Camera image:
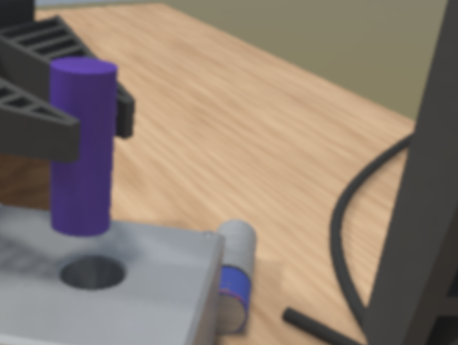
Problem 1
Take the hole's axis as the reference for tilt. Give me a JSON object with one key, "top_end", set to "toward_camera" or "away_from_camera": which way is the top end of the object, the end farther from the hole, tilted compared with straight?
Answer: {"top_end": "away_from_camera"}
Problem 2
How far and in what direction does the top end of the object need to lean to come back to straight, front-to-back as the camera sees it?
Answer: 3° toward the camera
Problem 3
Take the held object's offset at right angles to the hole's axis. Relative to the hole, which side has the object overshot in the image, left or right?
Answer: Left
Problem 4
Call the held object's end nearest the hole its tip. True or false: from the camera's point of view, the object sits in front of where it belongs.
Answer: False
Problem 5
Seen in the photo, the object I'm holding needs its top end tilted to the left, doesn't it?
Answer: Yes
